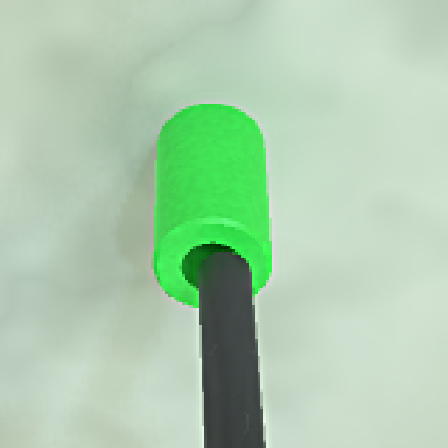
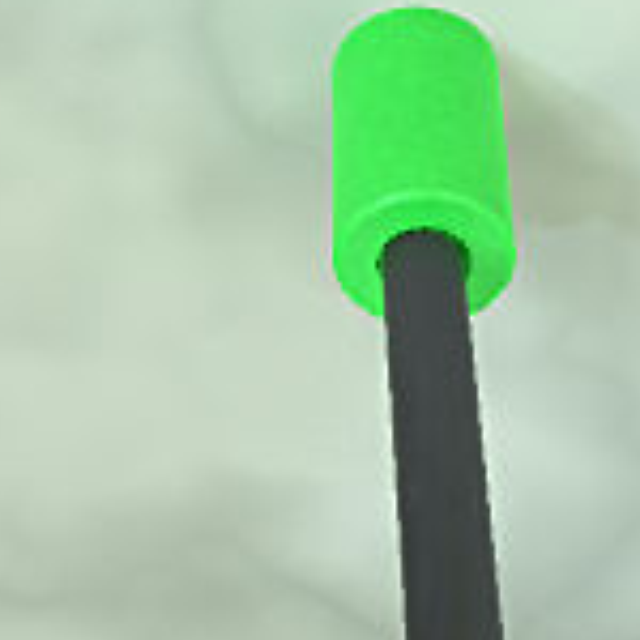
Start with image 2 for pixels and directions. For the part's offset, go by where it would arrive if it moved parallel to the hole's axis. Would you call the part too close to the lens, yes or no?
Yes
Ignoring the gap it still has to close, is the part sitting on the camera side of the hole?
Yes
